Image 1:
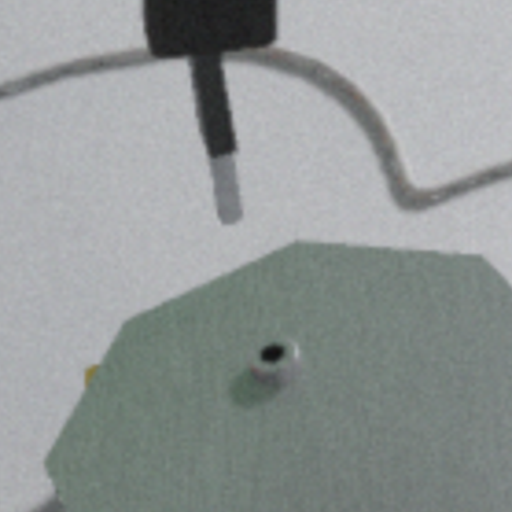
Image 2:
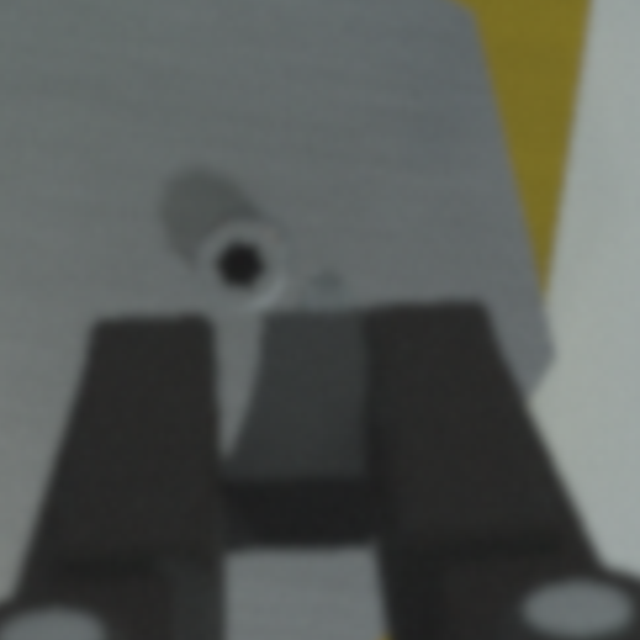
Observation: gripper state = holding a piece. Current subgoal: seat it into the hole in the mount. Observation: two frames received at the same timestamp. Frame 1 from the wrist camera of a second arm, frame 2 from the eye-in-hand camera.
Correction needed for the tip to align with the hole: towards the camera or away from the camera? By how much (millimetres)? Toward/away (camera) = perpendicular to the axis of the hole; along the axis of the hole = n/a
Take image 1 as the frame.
7 mm towards

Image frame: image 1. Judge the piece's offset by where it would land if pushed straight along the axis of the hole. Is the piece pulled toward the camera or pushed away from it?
pushed

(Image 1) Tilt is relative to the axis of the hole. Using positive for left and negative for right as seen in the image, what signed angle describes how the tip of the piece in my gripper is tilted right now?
5°

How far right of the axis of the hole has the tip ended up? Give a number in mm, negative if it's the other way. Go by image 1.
0

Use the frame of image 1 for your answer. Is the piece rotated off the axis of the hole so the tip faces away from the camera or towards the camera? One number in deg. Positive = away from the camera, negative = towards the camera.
3

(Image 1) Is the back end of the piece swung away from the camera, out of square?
No

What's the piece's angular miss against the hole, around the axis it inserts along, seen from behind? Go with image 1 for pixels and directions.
11 degrees counterclockwise
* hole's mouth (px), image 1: [272, 353]
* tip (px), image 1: [230, 217]
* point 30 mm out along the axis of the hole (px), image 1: [230, 206]
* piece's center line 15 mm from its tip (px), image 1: [217, 138]
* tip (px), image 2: [328, 292]
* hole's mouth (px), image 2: [240, 265]
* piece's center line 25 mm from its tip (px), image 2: [315, 373]
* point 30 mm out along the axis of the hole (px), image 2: [234, 312]
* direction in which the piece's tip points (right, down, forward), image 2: [0.07, -0.07, 1.00]
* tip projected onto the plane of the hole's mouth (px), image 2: [322, 259]
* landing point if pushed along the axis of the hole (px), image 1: [261, 324]
